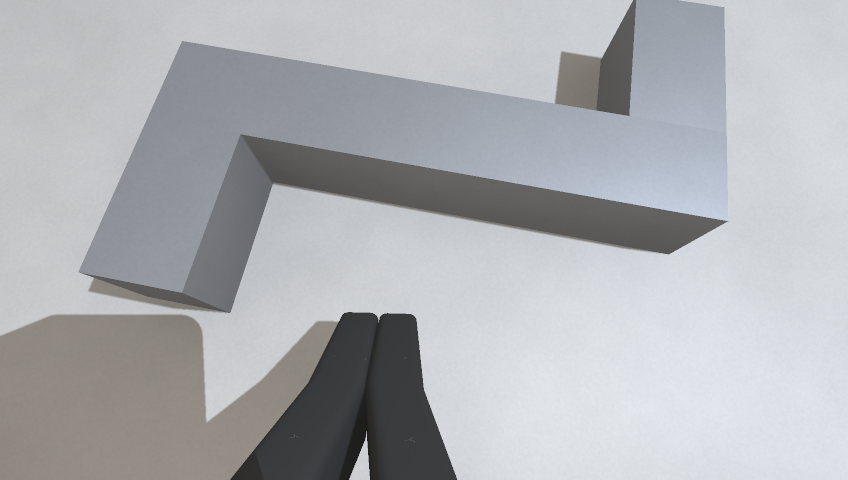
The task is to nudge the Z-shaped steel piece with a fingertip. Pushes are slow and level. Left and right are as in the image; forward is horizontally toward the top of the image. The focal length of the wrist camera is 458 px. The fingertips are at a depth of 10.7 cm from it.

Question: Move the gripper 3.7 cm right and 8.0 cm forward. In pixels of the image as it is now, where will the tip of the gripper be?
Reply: (514, 59)

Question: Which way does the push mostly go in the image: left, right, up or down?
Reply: up

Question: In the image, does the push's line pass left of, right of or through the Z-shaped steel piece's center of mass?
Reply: Right of it

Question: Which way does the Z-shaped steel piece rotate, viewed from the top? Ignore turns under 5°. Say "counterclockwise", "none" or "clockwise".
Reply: counterclockwise
